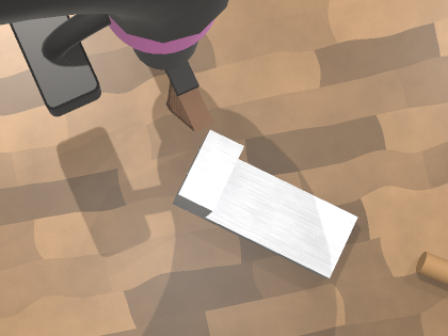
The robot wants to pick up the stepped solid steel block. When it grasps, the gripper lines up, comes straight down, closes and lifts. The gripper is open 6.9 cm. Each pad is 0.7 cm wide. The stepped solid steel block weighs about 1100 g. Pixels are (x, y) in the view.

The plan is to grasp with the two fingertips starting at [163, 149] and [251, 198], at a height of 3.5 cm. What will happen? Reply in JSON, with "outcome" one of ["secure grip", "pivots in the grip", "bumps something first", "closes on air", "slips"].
{"outcome": "secure grip"}
